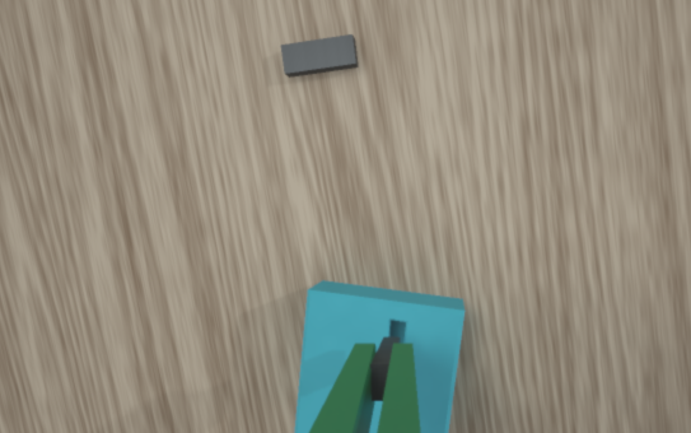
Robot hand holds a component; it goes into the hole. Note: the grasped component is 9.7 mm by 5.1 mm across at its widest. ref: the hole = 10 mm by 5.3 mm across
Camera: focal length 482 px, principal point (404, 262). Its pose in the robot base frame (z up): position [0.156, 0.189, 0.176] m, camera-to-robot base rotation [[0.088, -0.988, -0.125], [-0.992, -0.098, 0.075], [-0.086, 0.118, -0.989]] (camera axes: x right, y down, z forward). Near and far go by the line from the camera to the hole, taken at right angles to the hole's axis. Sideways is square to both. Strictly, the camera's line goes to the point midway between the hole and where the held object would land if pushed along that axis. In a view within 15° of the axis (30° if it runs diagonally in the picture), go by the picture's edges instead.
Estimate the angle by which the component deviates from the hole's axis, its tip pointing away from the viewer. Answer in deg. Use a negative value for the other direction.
0
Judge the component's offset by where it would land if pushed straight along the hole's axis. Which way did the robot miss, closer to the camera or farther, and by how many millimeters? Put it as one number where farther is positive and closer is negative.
+1.9 mm
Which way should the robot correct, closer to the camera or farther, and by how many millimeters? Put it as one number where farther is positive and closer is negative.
-1.9 mm
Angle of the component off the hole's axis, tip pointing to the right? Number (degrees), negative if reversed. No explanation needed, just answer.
0
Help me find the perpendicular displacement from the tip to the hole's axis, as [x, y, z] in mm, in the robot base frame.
[2.0, 0.1, 0.0]
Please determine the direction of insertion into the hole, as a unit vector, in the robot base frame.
[0.00, 0.00, -1.00]
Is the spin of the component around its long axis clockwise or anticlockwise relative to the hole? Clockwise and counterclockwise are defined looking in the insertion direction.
anticlockwise
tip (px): (392, 352)
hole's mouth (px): (396, 336)
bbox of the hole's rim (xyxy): [386, 320, 405, 351]
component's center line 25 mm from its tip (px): (381, 382)
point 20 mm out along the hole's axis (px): (389, 354)
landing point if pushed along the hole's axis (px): (396, 341)
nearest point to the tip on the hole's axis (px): (392, 346)
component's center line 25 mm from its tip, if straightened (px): (381, 382)
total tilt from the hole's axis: 0 degrees
